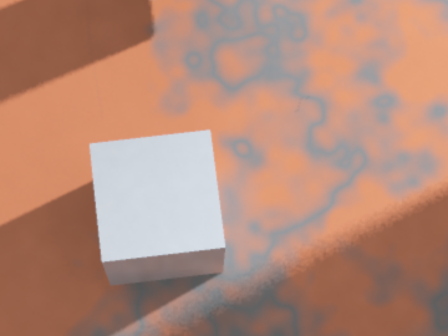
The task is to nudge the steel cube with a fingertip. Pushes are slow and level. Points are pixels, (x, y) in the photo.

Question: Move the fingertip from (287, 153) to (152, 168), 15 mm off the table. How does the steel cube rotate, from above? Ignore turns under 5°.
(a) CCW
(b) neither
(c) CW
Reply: a
